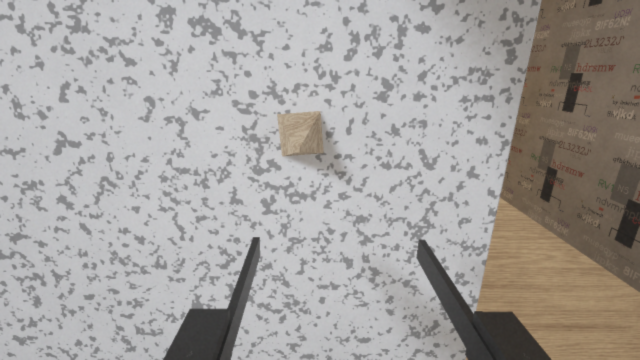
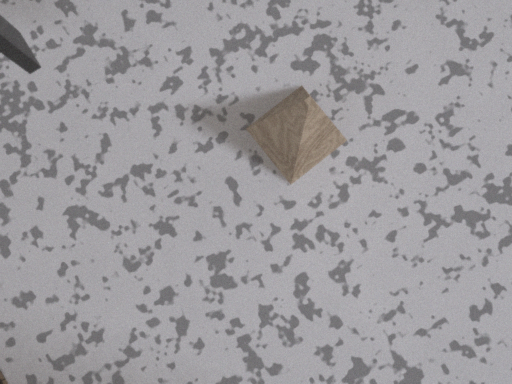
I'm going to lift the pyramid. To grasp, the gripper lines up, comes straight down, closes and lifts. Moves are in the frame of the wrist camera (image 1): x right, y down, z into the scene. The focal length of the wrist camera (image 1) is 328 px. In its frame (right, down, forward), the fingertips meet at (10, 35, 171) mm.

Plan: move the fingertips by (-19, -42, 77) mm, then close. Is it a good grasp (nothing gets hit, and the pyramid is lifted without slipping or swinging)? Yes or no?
No
